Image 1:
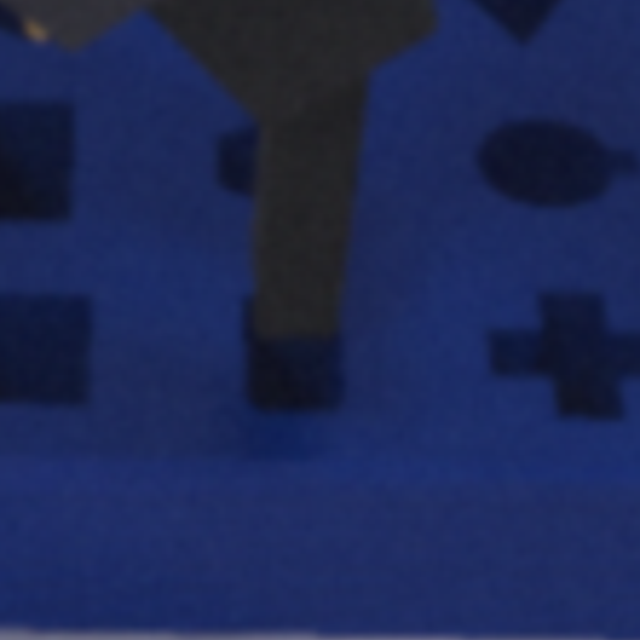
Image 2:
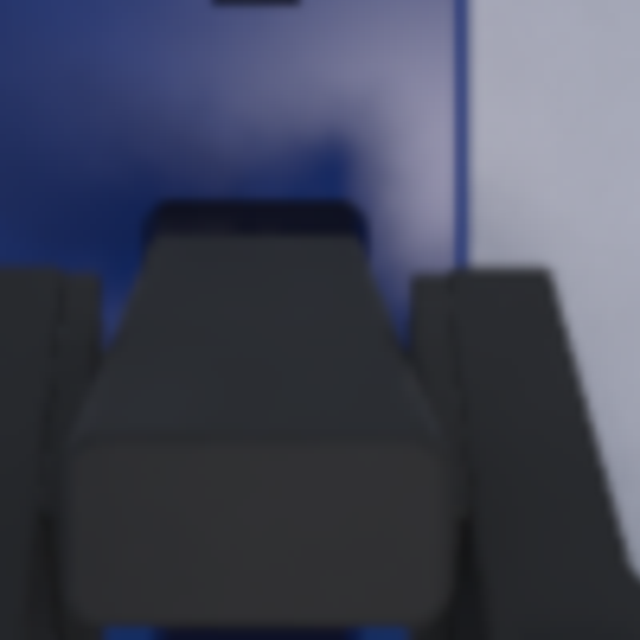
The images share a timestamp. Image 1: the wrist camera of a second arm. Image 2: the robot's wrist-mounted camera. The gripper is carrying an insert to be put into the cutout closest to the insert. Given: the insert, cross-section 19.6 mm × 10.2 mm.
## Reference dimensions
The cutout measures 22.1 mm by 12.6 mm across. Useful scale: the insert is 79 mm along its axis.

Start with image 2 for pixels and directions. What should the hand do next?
It's lined up and straight, so slide it straight in.
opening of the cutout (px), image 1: [293, 350]
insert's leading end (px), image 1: [293, 285]
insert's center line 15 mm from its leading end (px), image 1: [303, 193]
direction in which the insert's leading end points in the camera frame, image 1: [0.05, 0.65, 0.76]
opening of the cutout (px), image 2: [255, 263]
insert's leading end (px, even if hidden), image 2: [256, 290]
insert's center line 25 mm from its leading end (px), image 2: [256, 340]
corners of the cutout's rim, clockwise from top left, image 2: [140, 198], [371, 198], [370, 328], [141, 328]
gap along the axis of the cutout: 11.3 mm
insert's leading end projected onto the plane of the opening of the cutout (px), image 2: [255, 272]
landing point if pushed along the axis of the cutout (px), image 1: [286, 350]
